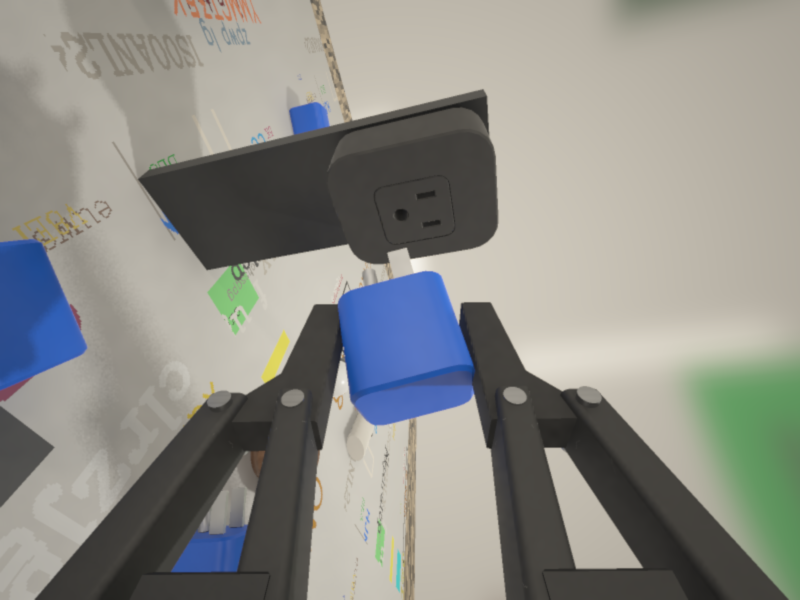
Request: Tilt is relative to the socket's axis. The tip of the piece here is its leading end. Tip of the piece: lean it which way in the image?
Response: Right
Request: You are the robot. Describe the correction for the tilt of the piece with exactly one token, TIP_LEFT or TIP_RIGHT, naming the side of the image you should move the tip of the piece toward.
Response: TIP_RIGHT
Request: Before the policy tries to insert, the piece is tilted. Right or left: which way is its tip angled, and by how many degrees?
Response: Left, 13 degrees
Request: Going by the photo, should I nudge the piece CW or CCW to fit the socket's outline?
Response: Nudge it 3° CCW.
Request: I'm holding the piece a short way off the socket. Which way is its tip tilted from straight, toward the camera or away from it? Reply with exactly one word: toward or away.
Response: toward
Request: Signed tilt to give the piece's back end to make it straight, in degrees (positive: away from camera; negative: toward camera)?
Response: -10°
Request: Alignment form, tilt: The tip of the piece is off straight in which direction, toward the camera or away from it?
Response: The tip is off straight by 10° toward the camera.
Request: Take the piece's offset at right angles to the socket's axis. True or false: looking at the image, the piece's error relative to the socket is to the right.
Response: False
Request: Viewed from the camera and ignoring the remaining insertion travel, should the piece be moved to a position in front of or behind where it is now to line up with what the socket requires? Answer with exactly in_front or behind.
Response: in_front
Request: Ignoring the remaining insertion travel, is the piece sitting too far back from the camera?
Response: Yes.
